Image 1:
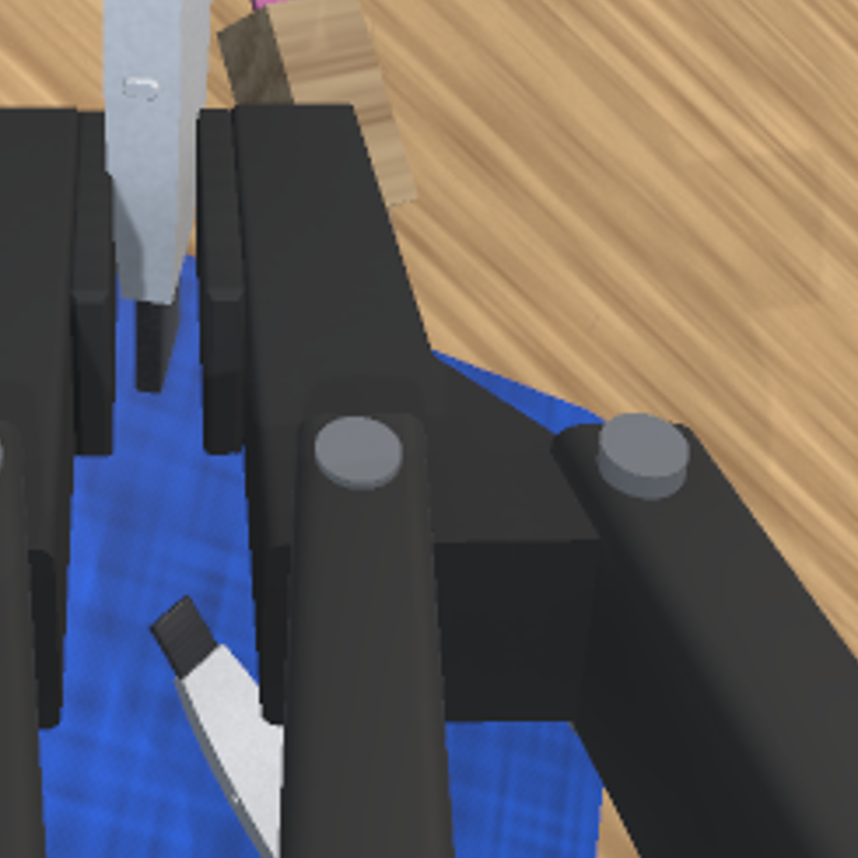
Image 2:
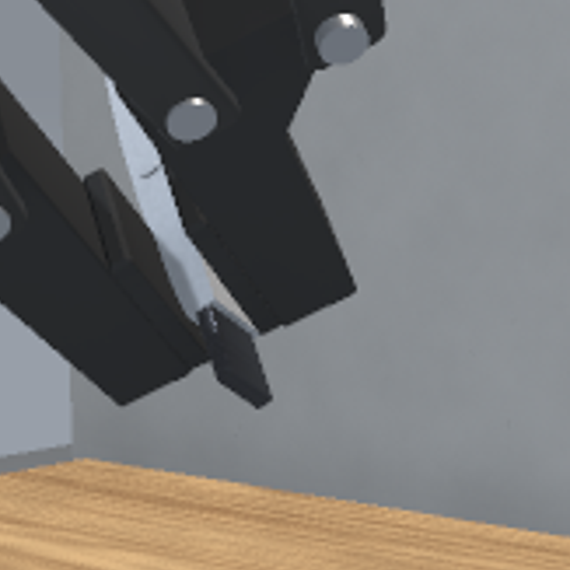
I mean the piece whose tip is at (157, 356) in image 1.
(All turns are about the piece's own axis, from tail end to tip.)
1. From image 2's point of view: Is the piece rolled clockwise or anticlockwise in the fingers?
Anticlockwise
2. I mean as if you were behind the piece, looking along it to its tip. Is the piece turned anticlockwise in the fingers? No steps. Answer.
No
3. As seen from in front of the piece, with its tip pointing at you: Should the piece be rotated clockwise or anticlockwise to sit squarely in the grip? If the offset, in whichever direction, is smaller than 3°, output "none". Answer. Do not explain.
Clockwise
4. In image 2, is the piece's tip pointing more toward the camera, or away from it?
Toward
